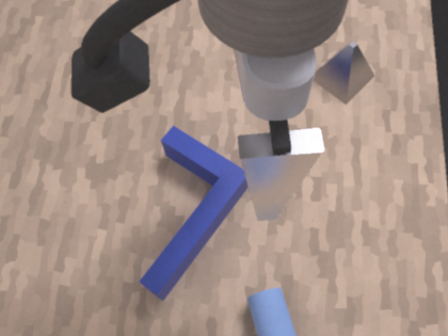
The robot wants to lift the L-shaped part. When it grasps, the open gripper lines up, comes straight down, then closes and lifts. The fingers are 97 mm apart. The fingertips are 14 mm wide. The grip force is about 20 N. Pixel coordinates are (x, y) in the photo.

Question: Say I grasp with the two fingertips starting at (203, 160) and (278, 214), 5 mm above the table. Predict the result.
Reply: A finger hits the L-shaped part on the way in.
